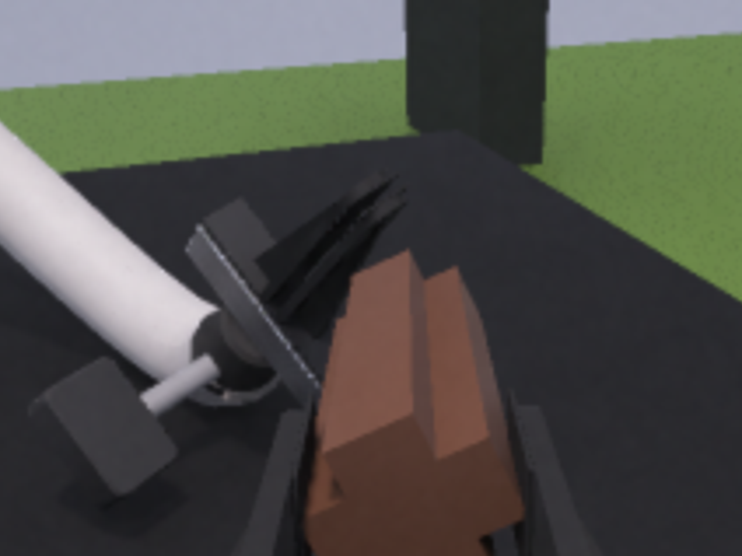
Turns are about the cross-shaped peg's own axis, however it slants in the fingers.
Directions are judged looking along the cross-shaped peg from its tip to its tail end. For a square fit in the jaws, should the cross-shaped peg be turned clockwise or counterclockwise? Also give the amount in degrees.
Counterclockwise, 24.2°
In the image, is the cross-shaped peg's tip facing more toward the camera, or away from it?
Away
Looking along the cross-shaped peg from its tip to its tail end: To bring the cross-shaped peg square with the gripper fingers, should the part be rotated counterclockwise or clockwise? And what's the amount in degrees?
Counterclockwise, 24.2°
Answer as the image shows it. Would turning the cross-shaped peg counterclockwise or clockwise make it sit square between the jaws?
Clockwise
